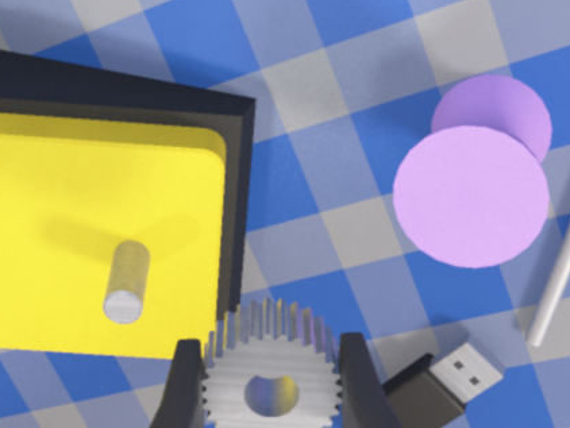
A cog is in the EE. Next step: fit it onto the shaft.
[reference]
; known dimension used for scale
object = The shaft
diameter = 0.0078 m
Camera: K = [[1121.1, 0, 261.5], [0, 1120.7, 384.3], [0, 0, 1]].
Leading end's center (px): [271, 356]
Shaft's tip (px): [122, 309]
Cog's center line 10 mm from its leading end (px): [271, 389]
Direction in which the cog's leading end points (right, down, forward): [0.00, -0.56, 0.83]
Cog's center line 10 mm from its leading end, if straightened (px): [271, 392]
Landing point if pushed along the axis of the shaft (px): [270, 275]
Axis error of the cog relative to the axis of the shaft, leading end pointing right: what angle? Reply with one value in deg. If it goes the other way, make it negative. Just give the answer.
0
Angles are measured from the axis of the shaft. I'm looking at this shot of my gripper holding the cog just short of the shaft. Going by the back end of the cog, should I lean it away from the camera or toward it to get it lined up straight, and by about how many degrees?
Away from the camera, 3°
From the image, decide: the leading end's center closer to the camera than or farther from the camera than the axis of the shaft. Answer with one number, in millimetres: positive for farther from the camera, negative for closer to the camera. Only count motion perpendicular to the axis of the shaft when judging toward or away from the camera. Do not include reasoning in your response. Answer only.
-10.8
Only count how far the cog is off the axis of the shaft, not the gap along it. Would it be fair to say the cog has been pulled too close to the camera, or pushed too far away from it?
pulled
